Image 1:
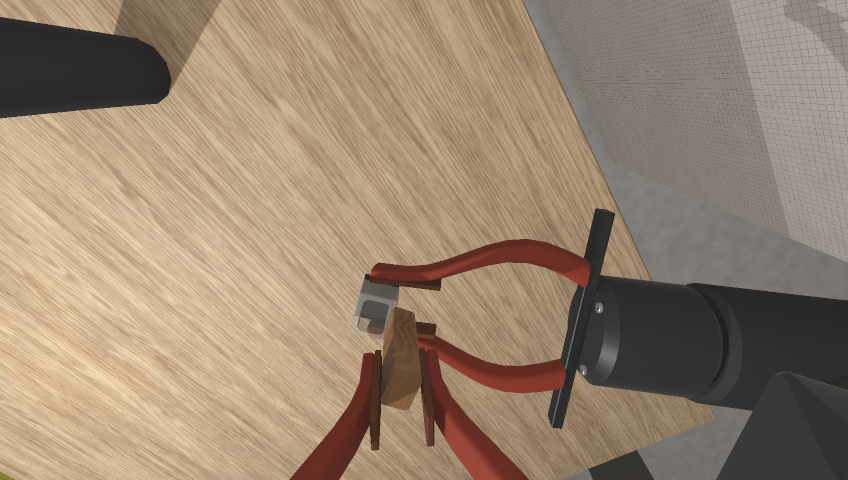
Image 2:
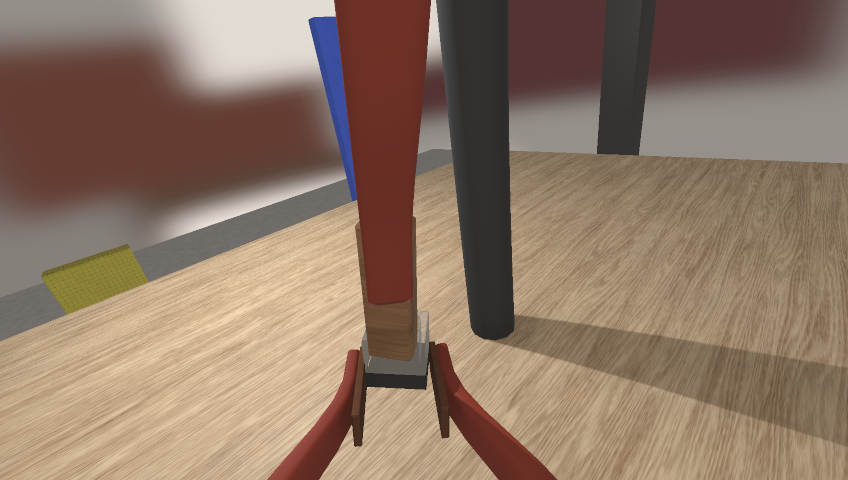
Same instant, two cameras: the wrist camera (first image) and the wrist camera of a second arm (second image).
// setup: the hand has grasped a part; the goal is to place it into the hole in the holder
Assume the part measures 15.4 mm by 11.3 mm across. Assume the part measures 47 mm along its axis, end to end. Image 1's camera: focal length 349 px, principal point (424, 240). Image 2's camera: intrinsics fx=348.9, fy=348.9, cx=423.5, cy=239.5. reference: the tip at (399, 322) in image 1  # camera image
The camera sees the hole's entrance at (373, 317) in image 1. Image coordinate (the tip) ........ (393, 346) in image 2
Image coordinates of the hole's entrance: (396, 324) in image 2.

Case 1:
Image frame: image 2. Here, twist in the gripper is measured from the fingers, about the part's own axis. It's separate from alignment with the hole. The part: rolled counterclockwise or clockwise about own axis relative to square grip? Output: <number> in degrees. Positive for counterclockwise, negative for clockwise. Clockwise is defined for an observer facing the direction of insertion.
-23
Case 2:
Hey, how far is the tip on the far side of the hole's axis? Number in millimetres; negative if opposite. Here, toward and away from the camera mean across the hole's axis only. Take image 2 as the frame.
-12.6
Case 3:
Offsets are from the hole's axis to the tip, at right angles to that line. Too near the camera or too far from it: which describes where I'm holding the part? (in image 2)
Too near the camera.
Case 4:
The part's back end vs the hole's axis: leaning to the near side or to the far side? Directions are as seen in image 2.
Near side
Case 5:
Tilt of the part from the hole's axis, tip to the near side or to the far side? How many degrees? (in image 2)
3 degrees to the far side
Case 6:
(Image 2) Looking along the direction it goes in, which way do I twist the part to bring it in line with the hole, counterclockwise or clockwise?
Twist it 6° counterclockwise.
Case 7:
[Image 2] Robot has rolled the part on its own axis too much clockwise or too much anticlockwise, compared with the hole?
clockwise
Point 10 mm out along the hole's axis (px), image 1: (371, 328)
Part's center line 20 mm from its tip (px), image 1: (400, 346)
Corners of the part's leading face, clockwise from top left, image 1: (394, 305), (416, 313), (404, 339), (382, 332)
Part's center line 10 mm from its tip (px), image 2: (392, 323)
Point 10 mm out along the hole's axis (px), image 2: (395, 303)
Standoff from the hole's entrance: 1.0 mm
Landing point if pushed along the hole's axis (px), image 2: (393, 348)
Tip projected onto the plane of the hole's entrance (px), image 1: (399, 321)
